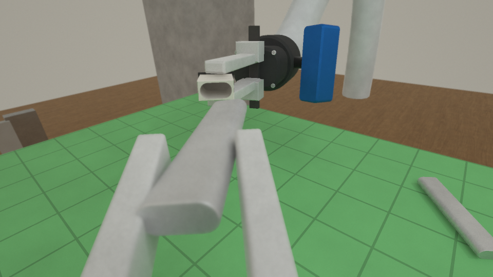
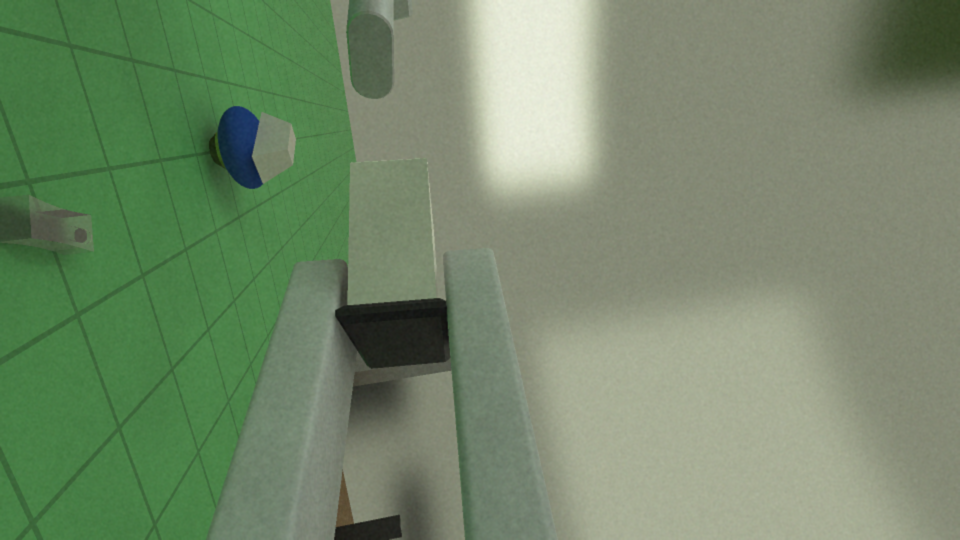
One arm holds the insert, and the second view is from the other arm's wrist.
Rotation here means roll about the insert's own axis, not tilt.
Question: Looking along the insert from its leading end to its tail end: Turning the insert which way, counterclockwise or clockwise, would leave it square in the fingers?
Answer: Counterclockwise
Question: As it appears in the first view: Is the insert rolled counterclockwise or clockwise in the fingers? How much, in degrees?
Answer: 6 degrees counterclockwise
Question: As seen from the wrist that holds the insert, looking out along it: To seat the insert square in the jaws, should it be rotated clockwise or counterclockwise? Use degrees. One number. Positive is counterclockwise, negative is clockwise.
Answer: -6
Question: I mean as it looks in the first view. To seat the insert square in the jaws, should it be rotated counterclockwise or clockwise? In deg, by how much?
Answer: 6 degrees clockwise
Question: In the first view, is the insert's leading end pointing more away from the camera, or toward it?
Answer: Away
